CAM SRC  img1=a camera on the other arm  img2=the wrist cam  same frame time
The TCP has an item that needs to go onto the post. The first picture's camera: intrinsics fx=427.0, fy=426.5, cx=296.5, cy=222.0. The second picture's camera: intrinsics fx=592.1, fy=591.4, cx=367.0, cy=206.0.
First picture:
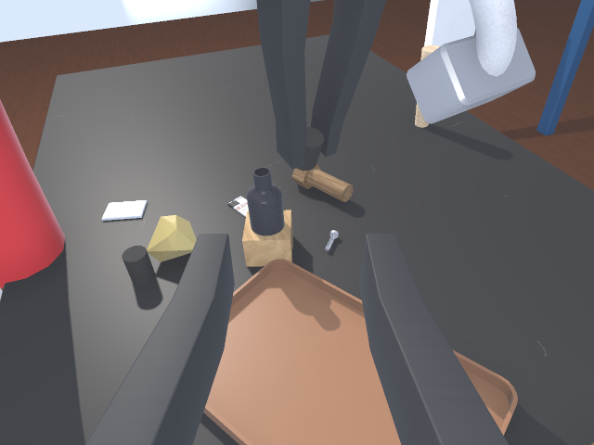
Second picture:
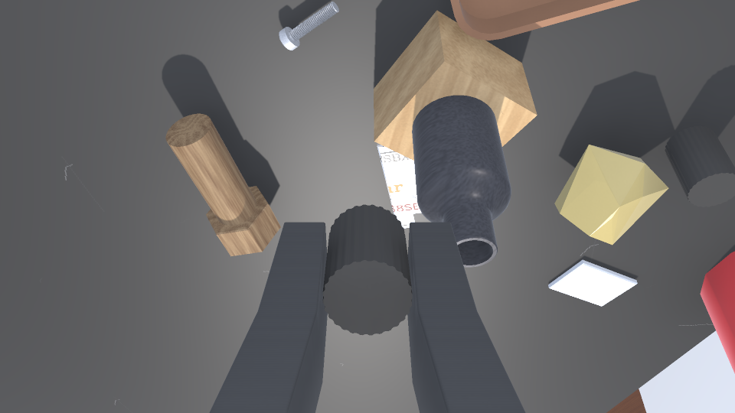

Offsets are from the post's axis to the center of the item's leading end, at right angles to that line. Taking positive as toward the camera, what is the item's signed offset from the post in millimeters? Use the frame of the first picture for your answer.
-1.4 mm
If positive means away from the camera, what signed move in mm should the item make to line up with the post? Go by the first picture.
-1.4 mm
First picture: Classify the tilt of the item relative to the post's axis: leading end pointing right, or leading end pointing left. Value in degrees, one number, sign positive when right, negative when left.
-10
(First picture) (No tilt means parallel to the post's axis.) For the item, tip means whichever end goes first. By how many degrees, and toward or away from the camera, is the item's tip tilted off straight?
20 degrees, away from the camera.
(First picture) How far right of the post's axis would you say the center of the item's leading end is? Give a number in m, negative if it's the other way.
0.0328
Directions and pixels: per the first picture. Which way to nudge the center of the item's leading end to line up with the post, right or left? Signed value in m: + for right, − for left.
-0.0328
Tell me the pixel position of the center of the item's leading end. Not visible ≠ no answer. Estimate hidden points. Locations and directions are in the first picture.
(304, 160)
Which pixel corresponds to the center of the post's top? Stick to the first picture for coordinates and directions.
(261, 171)
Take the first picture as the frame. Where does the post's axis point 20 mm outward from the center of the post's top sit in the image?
(259, 148)
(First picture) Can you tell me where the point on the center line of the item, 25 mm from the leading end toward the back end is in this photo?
(310, 138)
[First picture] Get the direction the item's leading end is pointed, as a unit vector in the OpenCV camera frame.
[-0.16, 0.51, 0.84]
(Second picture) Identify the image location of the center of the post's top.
(472, 253)
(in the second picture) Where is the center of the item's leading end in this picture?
(367, 238)
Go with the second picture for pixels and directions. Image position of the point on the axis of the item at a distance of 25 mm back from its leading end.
(367, 294)
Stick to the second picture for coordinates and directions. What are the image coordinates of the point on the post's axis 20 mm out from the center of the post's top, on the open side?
(481, 315)
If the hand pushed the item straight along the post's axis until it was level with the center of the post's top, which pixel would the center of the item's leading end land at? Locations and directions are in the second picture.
(367, 219)
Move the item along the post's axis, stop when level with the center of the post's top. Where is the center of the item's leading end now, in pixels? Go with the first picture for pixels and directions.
(304, 167)
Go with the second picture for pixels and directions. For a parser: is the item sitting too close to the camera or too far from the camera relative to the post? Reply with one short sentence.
It is too close to the camera.
